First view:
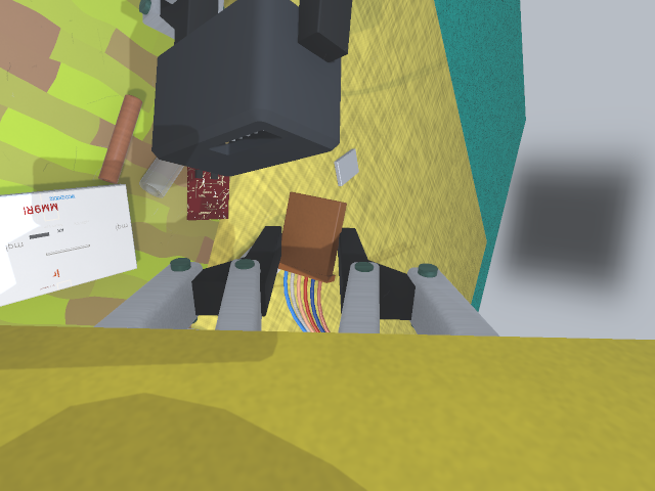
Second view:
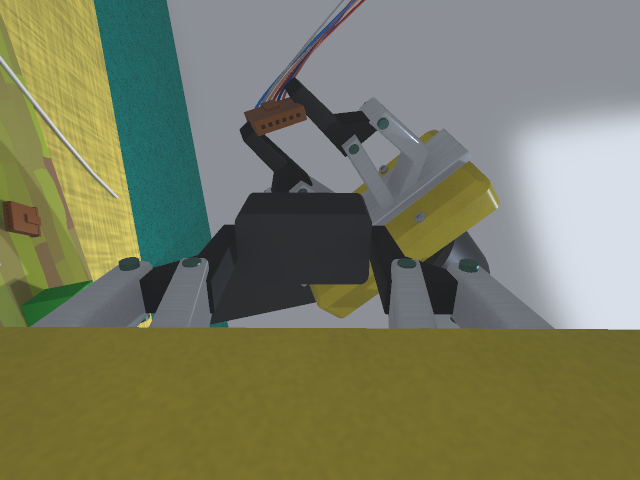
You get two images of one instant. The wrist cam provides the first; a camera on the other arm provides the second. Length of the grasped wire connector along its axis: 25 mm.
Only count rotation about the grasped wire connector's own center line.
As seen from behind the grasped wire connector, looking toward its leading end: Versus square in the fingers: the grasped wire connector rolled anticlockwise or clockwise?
anticlockwise
